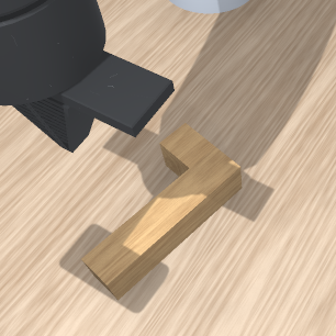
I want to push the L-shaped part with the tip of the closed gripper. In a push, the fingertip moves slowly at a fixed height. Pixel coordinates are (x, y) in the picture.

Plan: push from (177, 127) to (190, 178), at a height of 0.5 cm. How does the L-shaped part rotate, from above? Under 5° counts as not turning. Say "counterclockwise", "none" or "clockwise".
clockwise

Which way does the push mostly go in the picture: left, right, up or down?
down
